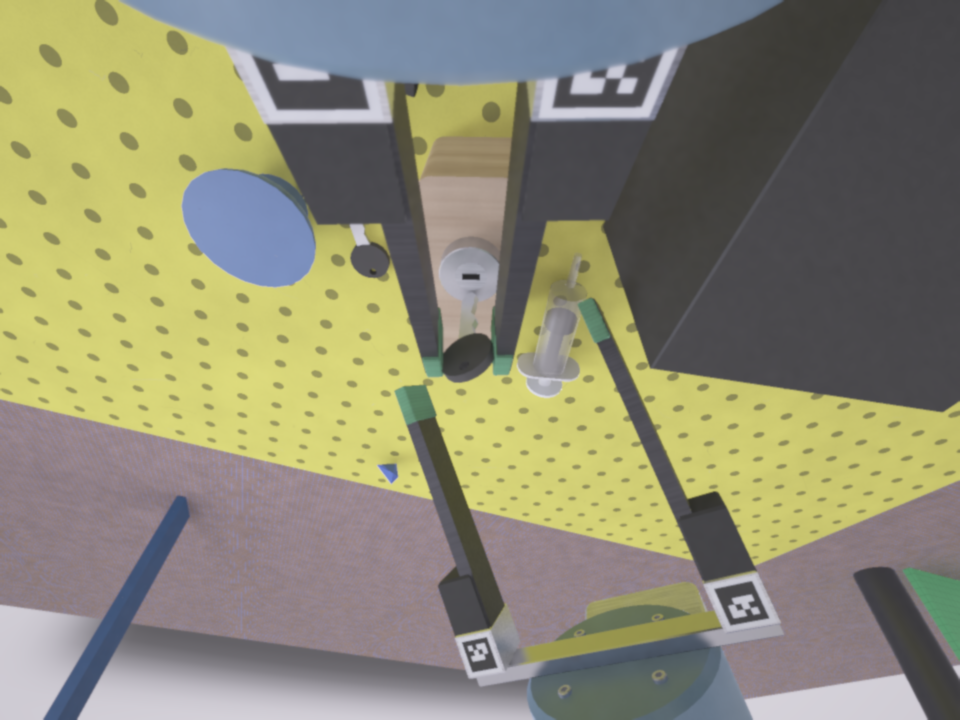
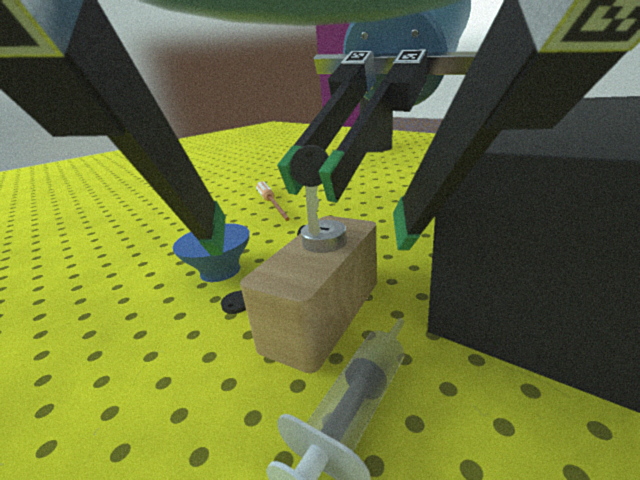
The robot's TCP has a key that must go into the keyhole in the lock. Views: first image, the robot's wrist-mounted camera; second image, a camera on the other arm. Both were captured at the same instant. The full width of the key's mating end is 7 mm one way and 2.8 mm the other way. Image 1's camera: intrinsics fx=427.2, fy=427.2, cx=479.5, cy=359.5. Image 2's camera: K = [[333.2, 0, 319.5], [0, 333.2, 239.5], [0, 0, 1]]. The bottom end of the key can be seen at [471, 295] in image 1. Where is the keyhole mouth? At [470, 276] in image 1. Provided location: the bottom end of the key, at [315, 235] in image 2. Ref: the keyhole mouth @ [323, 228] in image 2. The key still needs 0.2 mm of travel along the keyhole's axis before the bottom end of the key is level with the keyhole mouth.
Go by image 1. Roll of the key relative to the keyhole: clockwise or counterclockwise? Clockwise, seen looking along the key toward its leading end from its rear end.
Counterclockwise

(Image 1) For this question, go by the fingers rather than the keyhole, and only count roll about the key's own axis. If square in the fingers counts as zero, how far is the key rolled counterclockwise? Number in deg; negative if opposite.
+27

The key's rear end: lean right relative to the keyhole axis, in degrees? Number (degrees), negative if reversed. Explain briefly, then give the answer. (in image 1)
Leading end at [471, 295]
30 mm back along its center line: [468, 342]
If it were straight, that would be at [466, 343]
The difference has a component of 1.9 px right
At about 2.72 px/mm, that's 1.9 / 2.72 = 0.7 mm
Its rear end leans asin(0.7 / 30) = 1° that way, so its leading end points left
Answer: +1

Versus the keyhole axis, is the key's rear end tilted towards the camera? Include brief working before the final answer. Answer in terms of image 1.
Leading end at [471, 295]
30 mm back along its center line: [468, 342]
If it were straight, that would be at [466, 343]
The difference has a component of 1.8 px towards the camera
At about 2.01 px/mm, that's 1.8 / 2.01 = 0.9 mm
Its rear end leans asin(0.9 / 30) = 2° that way, so its leading end points away from the camera
Answer: Yes

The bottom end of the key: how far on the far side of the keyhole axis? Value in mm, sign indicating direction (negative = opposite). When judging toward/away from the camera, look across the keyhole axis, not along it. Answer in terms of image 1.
+9.1

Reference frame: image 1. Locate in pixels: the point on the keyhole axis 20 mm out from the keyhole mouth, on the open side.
[467, 306]

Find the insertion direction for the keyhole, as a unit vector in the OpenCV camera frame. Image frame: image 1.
[0.05, -0.70, 0.71]

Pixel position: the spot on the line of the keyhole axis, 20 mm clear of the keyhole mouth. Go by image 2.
[320, 195]

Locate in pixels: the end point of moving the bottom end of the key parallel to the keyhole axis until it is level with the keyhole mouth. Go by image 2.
[315, 235]

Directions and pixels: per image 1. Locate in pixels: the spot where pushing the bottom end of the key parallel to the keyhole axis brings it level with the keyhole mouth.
[471, 295]

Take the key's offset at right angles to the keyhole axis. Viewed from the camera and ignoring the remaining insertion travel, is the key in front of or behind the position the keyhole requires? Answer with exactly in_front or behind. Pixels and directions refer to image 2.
in_front
